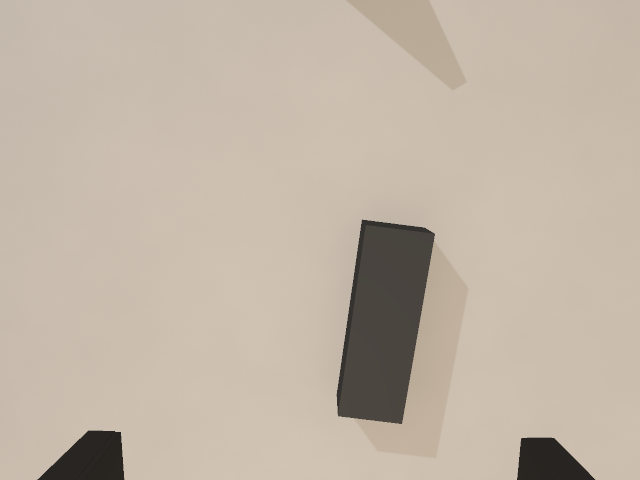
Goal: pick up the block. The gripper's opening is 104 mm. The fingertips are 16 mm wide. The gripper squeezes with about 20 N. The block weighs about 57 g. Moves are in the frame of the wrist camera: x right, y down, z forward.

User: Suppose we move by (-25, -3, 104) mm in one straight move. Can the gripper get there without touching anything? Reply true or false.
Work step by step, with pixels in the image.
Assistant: Path of the gripper's tip: (320, 461) to (270, 350)
Height above the table: 114 mm to 11 mm
After 98 mm, a finger hits the block at (381, 342).
Answer: false

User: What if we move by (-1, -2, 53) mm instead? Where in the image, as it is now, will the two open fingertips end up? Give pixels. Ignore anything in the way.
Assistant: (183, 383) and (452, 387)
